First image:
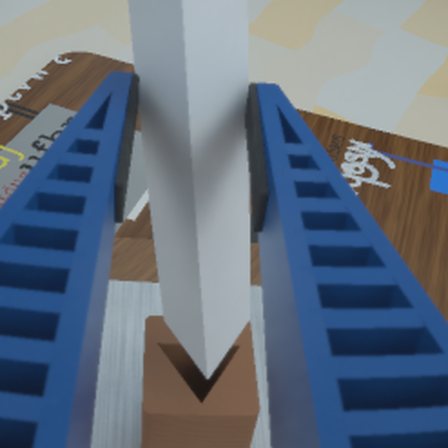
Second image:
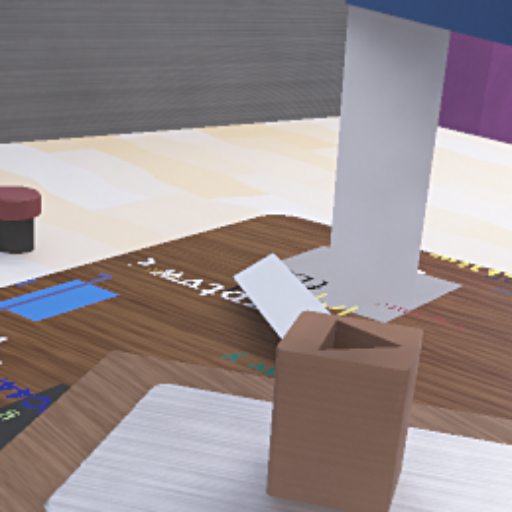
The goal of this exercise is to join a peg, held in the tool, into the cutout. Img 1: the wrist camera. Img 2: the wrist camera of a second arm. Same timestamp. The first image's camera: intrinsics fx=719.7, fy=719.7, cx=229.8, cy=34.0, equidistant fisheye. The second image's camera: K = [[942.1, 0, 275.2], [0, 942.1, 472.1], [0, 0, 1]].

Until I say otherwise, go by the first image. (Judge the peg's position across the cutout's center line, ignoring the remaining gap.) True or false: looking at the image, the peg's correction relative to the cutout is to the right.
False

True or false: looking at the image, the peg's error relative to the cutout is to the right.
True

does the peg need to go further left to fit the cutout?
yes

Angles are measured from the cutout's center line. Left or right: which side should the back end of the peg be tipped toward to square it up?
Right
